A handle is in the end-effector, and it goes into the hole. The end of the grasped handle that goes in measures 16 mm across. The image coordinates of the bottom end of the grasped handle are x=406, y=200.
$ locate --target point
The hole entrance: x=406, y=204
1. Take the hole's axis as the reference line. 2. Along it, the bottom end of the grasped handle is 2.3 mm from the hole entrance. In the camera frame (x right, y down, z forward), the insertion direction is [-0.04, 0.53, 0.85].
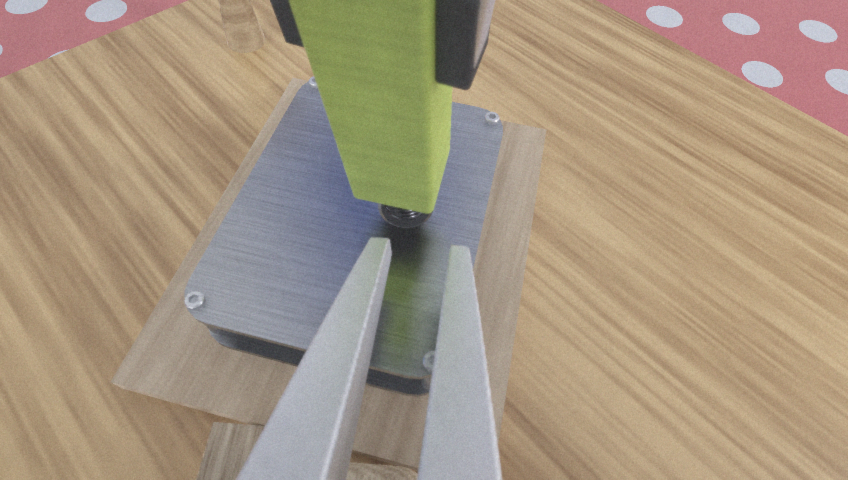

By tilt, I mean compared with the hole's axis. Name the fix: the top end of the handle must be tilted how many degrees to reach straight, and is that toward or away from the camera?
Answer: 10 degrees away from the camera
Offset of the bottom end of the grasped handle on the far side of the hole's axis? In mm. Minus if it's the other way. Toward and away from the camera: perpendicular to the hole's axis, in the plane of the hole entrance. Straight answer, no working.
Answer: 0.0
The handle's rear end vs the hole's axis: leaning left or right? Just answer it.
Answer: Left
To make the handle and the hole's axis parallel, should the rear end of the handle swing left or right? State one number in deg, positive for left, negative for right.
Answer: -4
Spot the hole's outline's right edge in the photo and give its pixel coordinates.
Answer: x=431, y=204
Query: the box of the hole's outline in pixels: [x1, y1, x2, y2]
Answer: [381, 184, 430, 225]
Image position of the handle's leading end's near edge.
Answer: x=406, y=219
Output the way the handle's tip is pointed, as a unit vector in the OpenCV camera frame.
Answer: [0.02, 0.38, 0.93]
